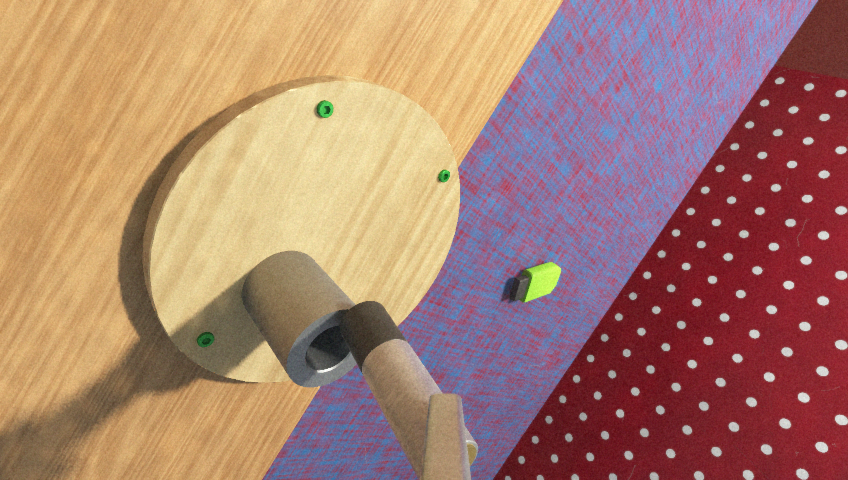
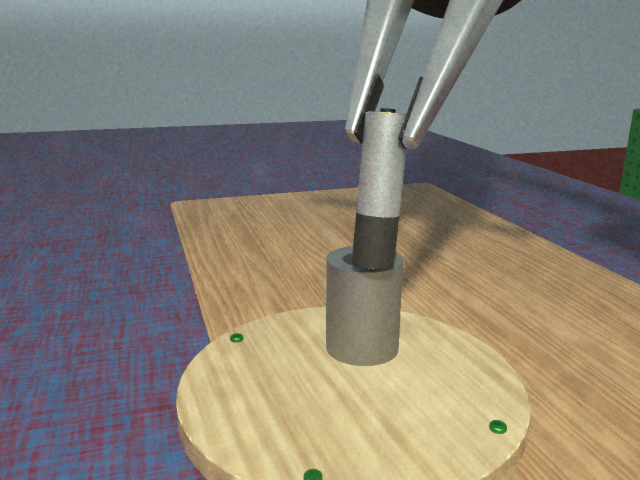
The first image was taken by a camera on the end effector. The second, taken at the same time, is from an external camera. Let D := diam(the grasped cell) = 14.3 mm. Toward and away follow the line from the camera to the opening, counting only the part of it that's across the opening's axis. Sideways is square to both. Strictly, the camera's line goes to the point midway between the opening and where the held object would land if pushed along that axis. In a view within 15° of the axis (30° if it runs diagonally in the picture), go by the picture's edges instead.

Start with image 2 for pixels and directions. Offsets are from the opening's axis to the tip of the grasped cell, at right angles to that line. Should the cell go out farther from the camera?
Yes

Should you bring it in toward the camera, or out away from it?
Out away from it
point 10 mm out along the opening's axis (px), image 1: (348, 370)

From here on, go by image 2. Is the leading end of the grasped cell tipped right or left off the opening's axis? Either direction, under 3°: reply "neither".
left

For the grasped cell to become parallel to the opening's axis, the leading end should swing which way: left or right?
right
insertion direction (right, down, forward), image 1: [-0.61, -0.44, 0.66]
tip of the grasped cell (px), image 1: (362, 320)
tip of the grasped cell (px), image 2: (372, 264)
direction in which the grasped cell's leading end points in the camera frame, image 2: [-0.08, 0.98, 0.20]
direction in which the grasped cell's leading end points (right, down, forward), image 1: [-0.48, -0.48, 0.73]

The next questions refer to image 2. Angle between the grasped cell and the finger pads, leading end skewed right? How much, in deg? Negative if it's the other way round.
2
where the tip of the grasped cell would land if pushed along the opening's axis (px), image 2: (372, 271)
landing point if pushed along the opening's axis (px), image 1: (358, 315)

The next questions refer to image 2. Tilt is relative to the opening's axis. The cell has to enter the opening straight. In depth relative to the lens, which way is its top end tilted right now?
Away from the lens

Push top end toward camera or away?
toward
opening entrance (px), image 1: (331, 349)
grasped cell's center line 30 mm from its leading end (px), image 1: (408, 396)
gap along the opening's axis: 2.5 mm
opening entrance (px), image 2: (364, 258)
